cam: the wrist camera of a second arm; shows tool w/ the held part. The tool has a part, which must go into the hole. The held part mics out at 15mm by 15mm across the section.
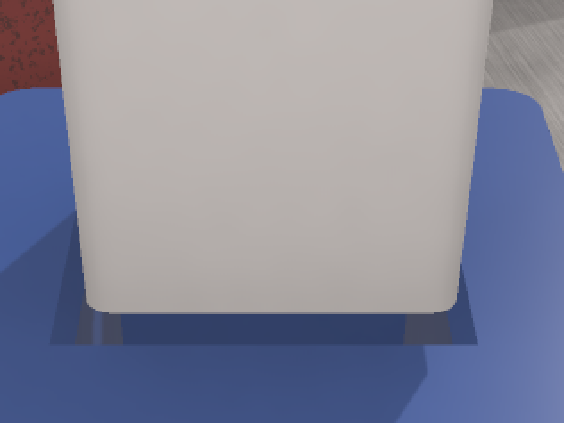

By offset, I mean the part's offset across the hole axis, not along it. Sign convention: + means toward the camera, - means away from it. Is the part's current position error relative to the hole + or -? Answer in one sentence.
The error is +.

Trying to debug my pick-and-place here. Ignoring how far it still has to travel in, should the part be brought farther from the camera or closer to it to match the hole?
Farther

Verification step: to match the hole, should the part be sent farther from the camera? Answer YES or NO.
YES
